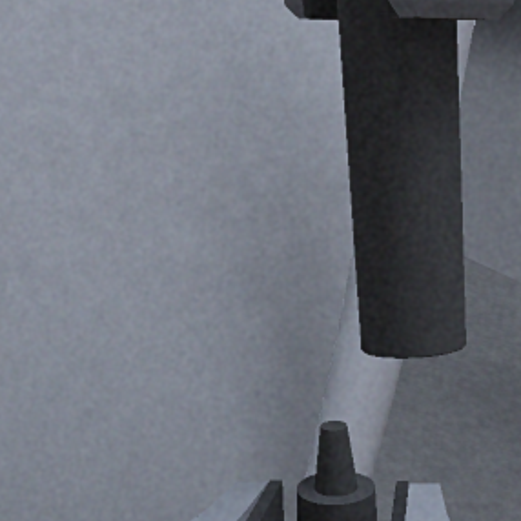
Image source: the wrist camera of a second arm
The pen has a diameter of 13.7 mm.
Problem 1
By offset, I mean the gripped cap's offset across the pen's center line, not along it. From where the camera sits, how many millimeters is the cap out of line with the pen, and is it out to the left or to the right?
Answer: 12.6 mm, to the right
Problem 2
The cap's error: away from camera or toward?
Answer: Away from the camera.
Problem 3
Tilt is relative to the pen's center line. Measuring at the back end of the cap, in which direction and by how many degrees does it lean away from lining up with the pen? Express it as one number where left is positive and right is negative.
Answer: +3°
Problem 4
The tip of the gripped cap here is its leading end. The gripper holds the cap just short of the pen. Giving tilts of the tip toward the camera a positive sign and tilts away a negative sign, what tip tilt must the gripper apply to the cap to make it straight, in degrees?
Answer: -6°
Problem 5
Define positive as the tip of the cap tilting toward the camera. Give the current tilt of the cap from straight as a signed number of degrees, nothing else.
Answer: 6
